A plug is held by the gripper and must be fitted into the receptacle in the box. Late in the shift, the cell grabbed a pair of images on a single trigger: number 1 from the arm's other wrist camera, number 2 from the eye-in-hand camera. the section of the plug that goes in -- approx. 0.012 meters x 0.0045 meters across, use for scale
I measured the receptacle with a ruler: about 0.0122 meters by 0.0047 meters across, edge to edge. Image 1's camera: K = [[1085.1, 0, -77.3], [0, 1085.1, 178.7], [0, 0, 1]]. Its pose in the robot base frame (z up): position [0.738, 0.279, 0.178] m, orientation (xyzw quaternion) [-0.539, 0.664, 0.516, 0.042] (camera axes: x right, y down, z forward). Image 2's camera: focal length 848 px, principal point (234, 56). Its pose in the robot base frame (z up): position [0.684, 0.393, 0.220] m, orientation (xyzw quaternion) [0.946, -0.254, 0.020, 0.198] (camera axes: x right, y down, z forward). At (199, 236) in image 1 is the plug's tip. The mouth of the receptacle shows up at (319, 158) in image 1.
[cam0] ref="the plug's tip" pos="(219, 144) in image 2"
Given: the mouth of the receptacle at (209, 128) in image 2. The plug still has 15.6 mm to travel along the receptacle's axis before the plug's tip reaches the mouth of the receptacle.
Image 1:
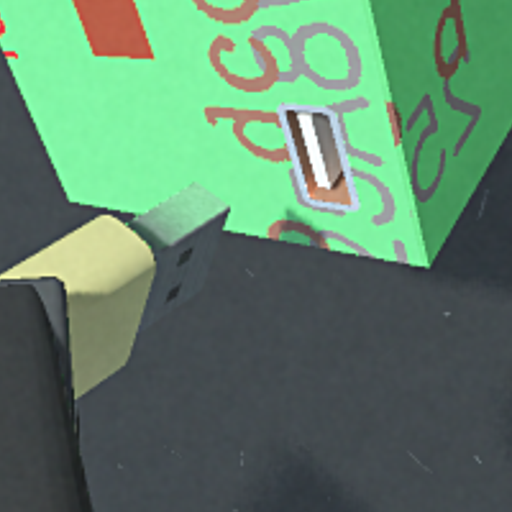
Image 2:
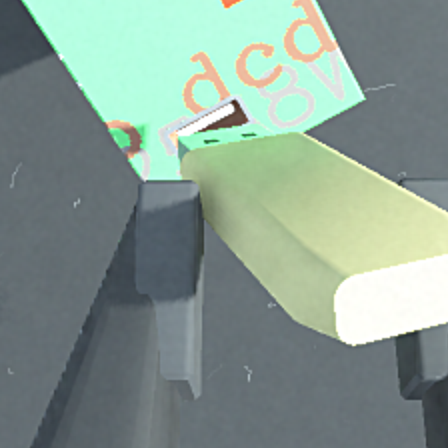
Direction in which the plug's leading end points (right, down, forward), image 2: [-0.31, -0.12, 0.94]
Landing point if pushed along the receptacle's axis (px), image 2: (206, 98)
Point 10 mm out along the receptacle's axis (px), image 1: (274, 222)
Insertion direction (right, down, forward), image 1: [0.61, -0.64, 0.46]
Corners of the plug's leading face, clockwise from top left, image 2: (175, 136), (258, 122), (260, 153), (179, 167)

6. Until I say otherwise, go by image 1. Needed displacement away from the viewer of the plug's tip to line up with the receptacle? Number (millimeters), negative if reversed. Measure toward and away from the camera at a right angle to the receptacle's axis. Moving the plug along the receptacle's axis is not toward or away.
-1.2

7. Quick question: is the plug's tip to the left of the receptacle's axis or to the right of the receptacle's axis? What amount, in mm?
Left, 4.9 mm

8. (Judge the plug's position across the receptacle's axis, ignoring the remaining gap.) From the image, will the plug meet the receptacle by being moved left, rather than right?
No

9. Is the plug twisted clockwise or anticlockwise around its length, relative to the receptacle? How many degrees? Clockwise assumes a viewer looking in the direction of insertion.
Clockwise, 25°
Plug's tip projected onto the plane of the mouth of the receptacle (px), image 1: (273, 137)
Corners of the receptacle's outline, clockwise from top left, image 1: (284, 109), (328, 113), (352, 205), (310, 199)
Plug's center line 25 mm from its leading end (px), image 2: (283, 195)
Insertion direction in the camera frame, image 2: [-0.14, -0.36, 0.92]

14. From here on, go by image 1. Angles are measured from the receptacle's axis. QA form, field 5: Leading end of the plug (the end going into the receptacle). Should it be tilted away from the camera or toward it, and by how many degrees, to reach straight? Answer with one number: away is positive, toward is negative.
-8°

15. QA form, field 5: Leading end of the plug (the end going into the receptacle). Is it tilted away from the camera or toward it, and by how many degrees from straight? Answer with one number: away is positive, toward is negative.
8°

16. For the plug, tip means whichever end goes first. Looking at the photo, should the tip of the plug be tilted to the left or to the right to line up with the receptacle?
To the left.

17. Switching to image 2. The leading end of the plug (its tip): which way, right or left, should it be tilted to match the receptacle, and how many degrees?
Right, 13°

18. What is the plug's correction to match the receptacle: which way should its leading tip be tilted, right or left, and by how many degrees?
Right, 13 degrees
